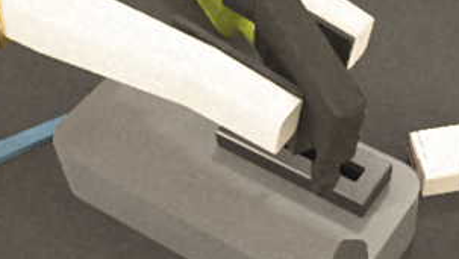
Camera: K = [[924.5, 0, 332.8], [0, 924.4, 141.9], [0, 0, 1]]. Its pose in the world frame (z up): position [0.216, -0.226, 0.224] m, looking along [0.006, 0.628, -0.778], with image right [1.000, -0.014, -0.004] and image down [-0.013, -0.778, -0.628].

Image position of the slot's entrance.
[302, 146]

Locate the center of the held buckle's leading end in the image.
[295, 142]

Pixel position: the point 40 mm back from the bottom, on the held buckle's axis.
[310, 42]

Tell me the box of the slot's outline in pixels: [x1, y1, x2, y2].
[240, 113, 366, 182]

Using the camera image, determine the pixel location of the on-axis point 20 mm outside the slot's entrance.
[300, 97]

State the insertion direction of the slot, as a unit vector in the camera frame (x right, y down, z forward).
[0.00, 0.63, 0.78]

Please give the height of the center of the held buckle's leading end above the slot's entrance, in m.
0.0120 m

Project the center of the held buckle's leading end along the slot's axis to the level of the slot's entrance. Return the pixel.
[297, 171]

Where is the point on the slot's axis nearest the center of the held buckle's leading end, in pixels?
[301, 118]

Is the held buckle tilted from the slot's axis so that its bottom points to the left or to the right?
left

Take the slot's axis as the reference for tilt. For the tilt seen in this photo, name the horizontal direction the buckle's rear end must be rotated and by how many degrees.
Left, 7°

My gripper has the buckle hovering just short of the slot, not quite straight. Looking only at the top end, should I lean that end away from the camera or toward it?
Away from the camera.

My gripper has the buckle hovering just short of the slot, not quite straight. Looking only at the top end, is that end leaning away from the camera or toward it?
Toward the camera.

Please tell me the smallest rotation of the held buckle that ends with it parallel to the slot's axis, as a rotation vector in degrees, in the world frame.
[-5, -7, 0]

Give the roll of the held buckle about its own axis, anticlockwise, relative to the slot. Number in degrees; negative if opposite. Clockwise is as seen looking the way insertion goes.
-30

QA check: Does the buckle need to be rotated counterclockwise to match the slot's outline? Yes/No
Yes

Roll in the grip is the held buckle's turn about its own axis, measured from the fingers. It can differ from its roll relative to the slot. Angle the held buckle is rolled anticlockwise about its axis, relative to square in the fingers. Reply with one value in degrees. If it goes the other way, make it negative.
-30

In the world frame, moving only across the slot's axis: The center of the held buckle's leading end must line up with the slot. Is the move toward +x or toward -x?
+x

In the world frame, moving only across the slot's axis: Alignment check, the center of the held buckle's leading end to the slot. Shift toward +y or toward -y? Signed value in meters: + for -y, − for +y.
-0.0082

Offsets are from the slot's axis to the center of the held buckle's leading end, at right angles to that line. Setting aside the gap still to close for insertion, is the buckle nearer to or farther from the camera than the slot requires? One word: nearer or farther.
nearer
